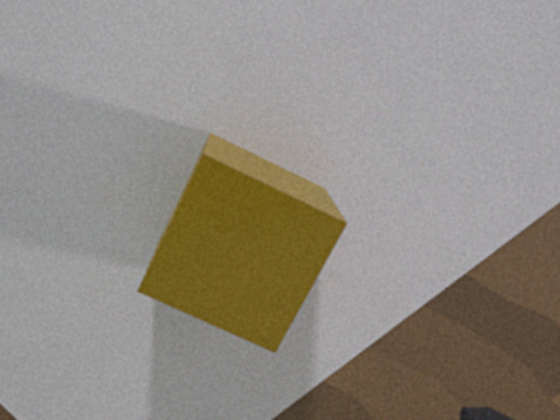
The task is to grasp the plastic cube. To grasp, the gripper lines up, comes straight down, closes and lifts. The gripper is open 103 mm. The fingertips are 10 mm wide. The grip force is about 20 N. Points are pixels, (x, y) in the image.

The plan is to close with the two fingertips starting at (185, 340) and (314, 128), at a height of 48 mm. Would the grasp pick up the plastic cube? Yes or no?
Yes
